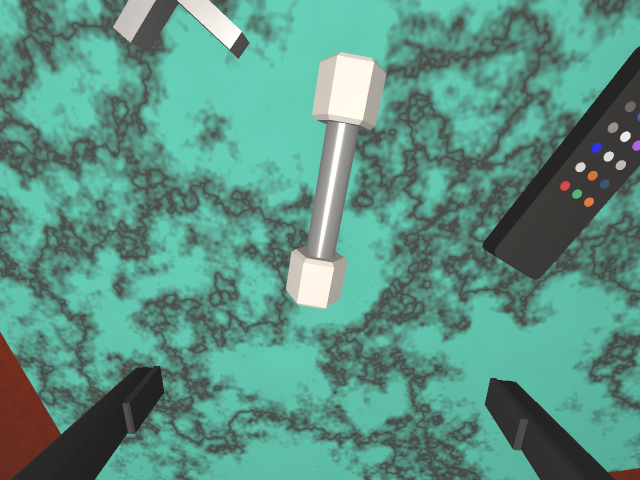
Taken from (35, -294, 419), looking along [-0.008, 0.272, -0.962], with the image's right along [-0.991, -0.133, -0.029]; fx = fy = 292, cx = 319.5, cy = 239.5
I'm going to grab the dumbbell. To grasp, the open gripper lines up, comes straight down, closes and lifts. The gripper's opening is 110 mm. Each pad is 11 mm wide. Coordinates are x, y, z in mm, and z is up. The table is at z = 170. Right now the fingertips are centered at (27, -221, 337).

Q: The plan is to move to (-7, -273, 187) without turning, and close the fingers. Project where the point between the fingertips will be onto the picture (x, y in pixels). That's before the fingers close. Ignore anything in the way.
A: (377, 194)

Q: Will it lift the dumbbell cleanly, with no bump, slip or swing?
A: Yes.
